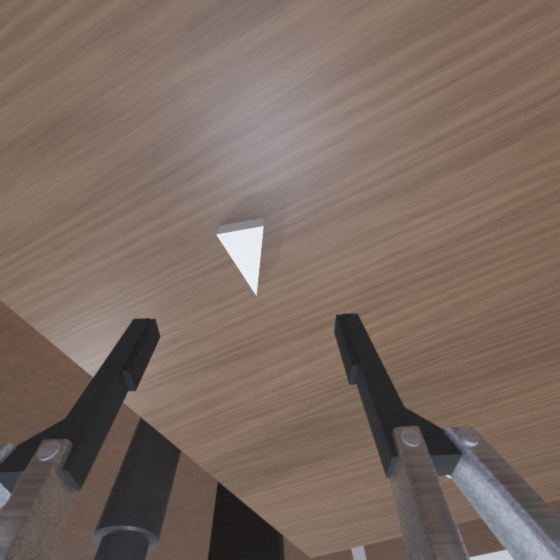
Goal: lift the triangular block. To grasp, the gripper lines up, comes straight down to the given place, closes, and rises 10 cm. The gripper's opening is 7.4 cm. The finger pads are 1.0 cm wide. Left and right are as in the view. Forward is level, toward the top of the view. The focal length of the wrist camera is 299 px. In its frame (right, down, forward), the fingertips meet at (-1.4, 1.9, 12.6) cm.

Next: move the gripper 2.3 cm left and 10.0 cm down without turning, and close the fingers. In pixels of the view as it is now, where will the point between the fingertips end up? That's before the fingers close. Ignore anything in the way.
(222, 235)

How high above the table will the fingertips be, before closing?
0.3 cm

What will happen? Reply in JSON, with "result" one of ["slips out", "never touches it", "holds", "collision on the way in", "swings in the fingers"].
{"result": "holds"}

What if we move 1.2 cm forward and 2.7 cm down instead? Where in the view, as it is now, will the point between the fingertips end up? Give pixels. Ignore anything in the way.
(249, 270)

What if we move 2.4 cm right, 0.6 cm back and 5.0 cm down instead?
(295, 276)
